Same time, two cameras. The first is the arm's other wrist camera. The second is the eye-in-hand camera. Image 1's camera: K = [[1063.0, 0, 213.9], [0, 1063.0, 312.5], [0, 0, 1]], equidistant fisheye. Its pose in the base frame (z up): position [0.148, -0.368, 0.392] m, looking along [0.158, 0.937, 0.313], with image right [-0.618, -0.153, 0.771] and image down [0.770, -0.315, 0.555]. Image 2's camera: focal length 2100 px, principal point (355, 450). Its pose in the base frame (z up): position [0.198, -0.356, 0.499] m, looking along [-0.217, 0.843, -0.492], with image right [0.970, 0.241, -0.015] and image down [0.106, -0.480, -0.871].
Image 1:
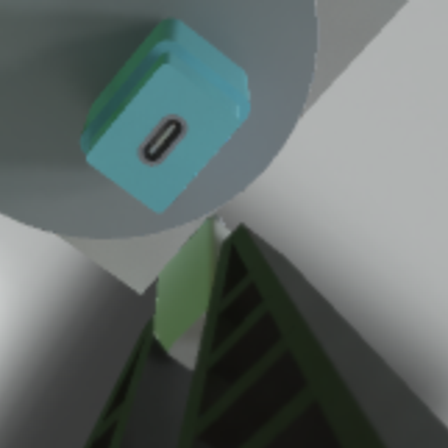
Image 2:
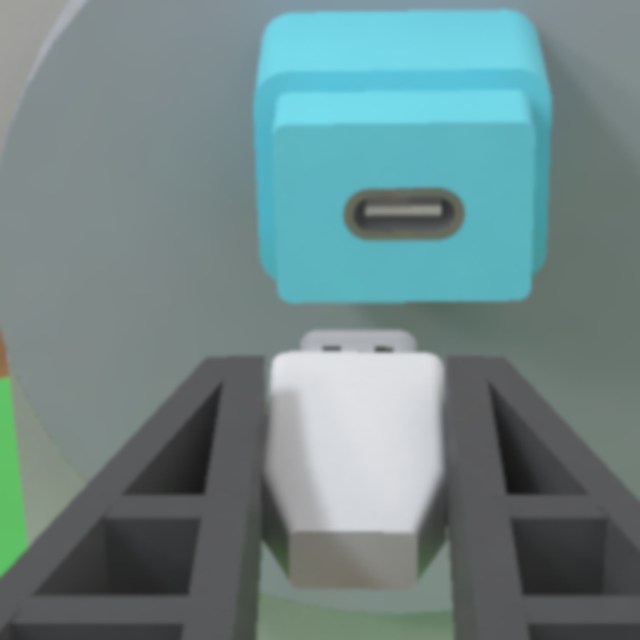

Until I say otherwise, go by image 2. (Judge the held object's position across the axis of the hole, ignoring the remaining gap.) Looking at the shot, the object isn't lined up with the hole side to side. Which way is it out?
Left

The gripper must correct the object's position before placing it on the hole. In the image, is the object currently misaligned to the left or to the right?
To the left

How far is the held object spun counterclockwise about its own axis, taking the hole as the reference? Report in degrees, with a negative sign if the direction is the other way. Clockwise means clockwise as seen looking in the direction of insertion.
-0.8

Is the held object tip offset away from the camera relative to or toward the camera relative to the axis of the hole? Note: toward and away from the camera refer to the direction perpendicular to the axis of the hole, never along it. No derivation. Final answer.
Toward

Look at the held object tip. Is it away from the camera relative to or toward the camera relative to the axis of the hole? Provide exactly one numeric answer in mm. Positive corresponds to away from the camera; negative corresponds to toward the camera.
-6

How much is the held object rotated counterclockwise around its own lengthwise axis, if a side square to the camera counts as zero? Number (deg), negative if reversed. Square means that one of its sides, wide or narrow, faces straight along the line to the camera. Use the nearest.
1.2

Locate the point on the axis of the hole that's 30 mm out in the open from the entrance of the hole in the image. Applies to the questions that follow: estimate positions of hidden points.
(410, 368)

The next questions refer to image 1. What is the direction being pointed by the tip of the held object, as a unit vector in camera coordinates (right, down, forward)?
[-0.01, -0.48, 0.88]

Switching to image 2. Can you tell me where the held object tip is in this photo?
(358, 344)

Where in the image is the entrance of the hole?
(404, 214)

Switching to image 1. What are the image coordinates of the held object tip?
(201, 236)

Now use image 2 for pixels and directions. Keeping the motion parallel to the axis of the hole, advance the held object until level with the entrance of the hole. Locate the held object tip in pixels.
(359, 152)

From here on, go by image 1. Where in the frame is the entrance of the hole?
(162, 140)

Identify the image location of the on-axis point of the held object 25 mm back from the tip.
(200, 324)

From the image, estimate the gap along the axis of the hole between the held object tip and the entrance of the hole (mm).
38 mm

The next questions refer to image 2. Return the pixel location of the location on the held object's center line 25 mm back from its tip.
(354, 526)

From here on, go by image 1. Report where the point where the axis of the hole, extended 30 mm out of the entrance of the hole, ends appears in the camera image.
(153, 210)

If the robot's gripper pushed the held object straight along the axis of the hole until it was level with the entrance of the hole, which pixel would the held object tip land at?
(202, 144)

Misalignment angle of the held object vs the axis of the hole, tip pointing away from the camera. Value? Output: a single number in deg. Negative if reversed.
0.4
